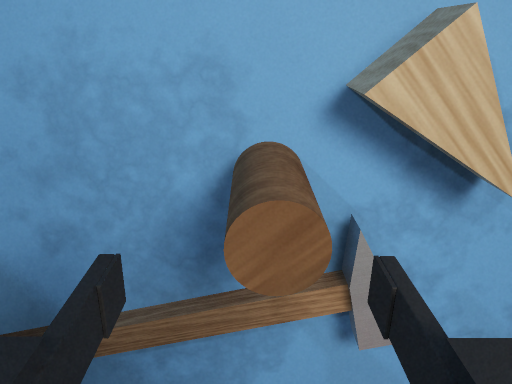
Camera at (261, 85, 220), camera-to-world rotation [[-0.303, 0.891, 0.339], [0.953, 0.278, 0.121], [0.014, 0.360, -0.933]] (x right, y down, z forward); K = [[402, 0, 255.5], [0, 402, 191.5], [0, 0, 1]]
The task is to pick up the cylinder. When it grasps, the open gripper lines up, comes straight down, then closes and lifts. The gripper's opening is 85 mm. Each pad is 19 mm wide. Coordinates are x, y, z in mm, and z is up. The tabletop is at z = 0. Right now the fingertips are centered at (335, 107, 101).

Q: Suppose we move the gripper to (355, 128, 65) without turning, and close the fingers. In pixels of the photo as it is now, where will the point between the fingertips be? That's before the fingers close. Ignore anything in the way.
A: (278, 282)

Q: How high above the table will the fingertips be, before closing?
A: 65 mm

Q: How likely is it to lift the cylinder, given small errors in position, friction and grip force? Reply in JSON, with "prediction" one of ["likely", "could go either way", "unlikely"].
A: {"prediction": "unlikely"}

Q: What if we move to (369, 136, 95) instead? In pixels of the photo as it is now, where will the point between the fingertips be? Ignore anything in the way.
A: (291, 359)

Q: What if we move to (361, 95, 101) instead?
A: (193, 327)

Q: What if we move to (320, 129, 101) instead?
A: (321, 259)

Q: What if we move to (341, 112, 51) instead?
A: (253, 230)
